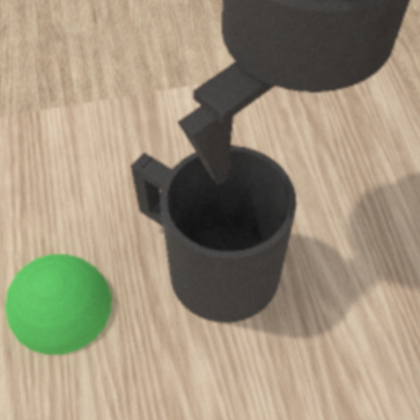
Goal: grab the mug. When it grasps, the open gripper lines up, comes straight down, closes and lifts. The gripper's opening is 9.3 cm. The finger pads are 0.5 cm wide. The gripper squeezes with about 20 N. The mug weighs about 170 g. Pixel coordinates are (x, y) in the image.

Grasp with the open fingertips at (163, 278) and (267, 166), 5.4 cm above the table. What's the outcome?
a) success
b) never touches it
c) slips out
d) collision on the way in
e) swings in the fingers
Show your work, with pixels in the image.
Way in: clear.
The fingers overlap it by 2.6 cm from their tips.
Width at the pads: 6.7 cm
Once gripped, the pads press on it head-on.
Weight: about 170 g
Center of mass: (217, 238), 0.3 cm horizontally from the middle of where it's gripped
The pads can hold that.
Answer: a
